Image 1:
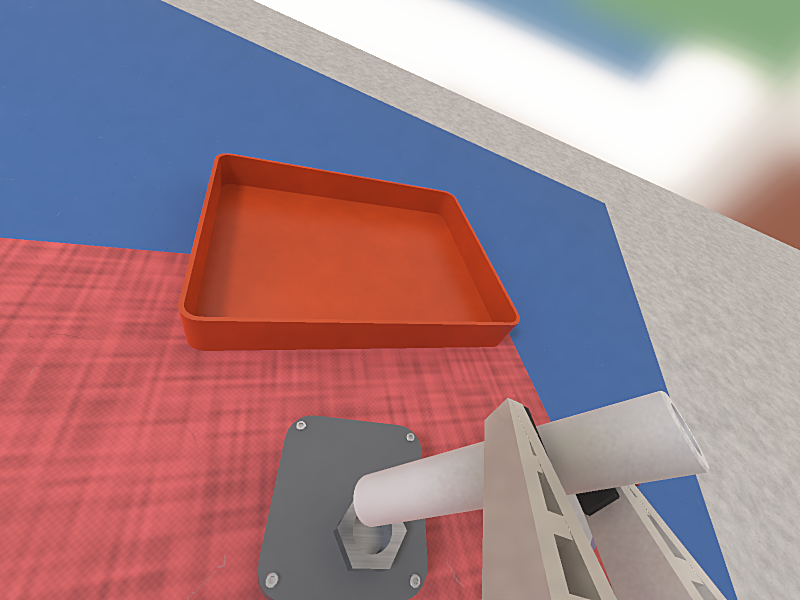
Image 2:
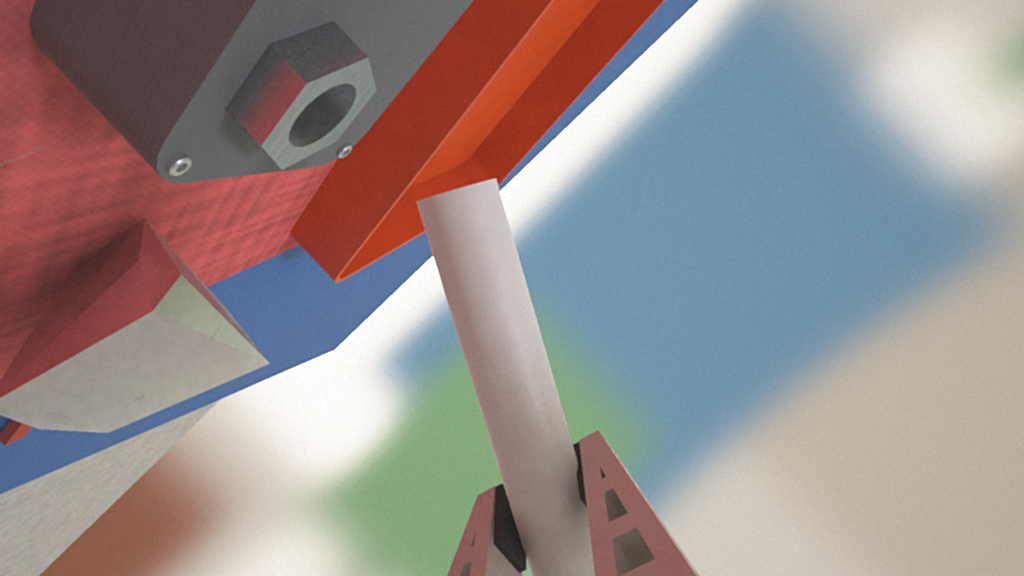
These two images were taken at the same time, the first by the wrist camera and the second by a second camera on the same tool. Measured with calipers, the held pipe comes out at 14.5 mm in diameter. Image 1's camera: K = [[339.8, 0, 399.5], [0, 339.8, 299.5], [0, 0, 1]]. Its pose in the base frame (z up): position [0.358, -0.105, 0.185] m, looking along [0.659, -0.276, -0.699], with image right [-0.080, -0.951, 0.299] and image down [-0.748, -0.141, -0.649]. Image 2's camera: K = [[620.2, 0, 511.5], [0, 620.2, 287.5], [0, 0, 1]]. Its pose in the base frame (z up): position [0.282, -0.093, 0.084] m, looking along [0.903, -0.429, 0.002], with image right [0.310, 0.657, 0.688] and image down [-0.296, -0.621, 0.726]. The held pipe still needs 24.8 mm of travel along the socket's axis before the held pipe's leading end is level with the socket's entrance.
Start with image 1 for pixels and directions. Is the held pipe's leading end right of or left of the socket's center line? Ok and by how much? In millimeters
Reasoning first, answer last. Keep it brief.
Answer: Tip at (371, 499), socket at (372, 529)
Gap along the axis ≈ 24.8 mm
Pushed straight in, it lands at (355, 515)
Its miss has a component of 18.7 px left
Scale that way ≈ 2.67 px/mm
Offset = 18.7 / 2.67 = 7.0 mm
Answer: 7.0 mm left
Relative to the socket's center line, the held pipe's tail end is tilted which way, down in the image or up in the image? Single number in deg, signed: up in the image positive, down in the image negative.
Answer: -1
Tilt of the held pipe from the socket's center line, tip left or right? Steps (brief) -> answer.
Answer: Tip at (371, 499)
50 mm back along its center line: (511, 468)
If it were straight, that would be at (427, 444)
The difference has a component of 95.6 px right
At about 4.03 px/mm, that's 95.6 / 4.03 = 23.7 mm
Its tail end leans asin(23.7 / 50) = 28° that way, so its tip points left
Answer: left
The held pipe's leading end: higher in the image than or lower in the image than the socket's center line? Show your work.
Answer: Tip at (371, 499), socket at (372, 529)
Gap along the axis ≈ 24.8 mm
Pushed straight in, it lands at (355, 515)
Its miss has a component of 12.5 px up in the image
Scale that way ≈ 3.22 px/mm
Offset = 12.5 / 3.22 = 3.9 mm
Answer: higher
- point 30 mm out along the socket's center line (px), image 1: (396, 511)
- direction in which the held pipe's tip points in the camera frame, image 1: [-0.72, 0.46, 0.52]
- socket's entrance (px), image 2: (323, 116)
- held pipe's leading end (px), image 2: (456, 190)
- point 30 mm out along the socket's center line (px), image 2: (443, 242)
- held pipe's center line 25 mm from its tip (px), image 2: (496, 325)
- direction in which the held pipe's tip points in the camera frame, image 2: [-0.28, -0.95, -0.15]
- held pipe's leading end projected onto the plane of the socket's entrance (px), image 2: (358, 86)
